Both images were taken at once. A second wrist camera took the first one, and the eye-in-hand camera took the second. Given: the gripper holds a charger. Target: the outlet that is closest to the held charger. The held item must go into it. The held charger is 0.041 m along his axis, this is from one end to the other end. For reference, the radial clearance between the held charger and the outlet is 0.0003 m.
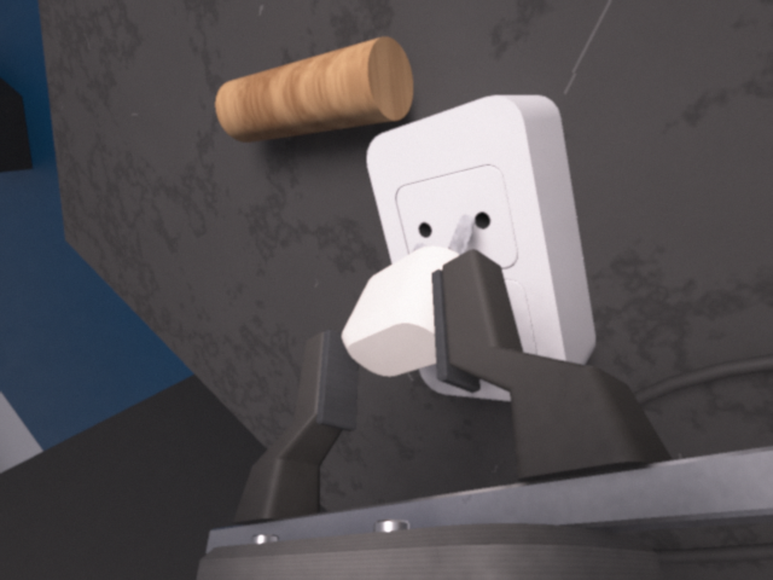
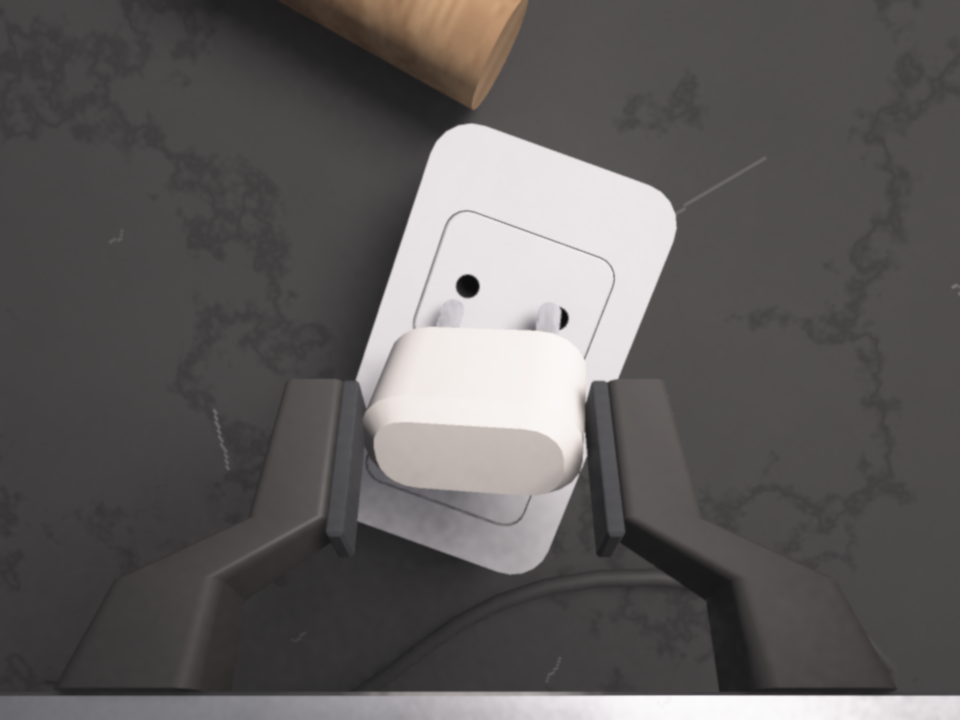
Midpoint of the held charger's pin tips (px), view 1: [443, 234]
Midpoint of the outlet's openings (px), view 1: [452, 225]
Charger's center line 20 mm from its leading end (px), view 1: [422, 285]
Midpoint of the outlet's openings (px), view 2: [512, 302]
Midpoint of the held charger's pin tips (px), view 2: [501, 308]
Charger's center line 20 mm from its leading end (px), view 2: [487, 371]
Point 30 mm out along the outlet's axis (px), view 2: [510, 318]
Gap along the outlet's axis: 2.9 mm
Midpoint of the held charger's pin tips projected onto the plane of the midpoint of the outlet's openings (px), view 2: [501, 307]
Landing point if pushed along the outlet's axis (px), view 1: [448, 231]
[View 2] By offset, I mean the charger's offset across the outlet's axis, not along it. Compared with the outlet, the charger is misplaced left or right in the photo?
Left
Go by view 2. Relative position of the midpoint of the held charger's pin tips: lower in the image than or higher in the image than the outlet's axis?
Lower
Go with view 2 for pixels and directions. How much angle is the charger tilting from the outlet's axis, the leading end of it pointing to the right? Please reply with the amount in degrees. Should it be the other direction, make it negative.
+6
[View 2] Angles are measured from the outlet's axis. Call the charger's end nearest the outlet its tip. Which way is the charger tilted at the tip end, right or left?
Right
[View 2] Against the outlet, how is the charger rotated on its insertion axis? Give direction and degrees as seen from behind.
Anticlockwise 20°
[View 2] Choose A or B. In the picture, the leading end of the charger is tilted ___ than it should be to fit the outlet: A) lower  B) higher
B
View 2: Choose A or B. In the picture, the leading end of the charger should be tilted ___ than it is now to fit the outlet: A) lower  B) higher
A
